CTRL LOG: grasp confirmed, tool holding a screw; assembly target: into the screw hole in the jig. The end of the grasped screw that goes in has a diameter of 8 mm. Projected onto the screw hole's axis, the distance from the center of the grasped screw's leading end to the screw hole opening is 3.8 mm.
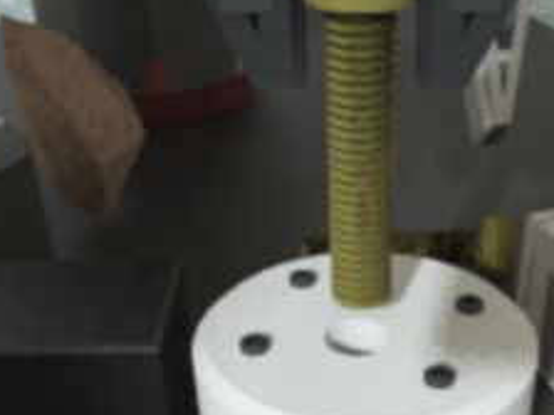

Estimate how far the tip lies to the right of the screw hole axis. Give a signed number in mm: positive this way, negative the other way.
0
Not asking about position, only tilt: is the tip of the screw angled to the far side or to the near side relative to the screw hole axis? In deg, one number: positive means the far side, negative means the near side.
1
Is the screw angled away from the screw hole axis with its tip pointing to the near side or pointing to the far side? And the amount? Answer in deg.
far side, 1°
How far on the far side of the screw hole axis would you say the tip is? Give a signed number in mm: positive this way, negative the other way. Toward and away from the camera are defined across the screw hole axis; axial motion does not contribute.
4
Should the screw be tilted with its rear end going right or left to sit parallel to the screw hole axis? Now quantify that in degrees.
0°
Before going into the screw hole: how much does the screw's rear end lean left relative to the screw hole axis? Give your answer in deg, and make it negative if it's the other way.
0
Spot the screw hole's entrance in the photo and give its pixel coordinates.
(357,337)
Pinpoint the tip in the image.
(361,295)
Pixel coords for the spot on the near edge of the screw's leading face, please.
(361,311)
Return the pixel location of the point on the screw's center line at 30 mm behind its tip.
(361,60)
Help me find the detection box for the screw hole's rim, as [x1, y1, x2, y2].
[323, 319, 391, 356]
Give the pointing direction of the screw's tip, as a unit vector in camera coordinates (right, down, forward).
[0.00, 0.78, 0.63]
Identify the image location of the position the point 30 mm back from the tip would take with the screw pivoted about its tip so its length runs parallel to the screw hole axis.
(361,58)
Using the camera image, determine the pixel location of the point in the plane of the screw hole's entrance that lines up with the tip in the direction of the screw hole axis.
(361,320)
